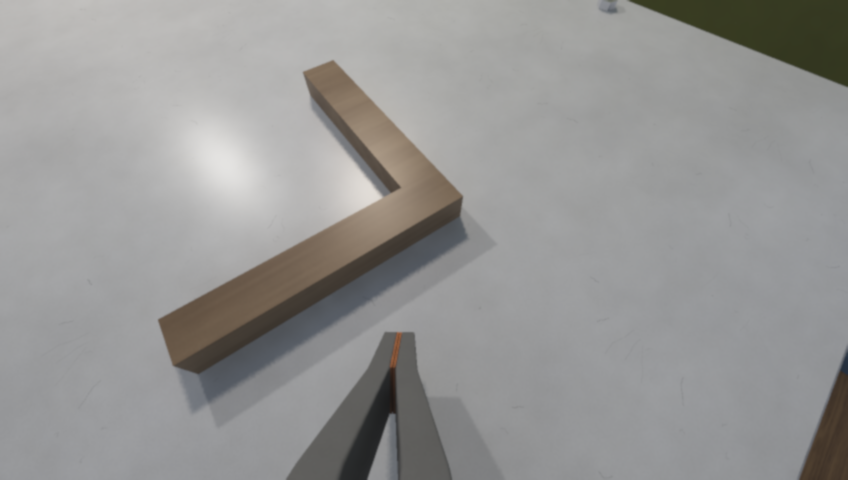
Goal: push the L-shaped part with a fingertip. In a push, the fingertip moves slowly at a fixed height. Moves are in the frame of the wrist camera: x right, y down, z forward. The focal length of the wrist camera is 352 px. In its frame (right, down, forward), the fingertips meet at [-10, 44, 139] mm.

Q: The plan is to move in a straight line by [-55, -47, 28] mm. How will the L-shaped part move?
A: It slides, and turns clockwise by about 20° (seen from above).

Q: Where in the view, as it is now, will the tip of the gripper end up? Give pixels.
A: [288, 233]
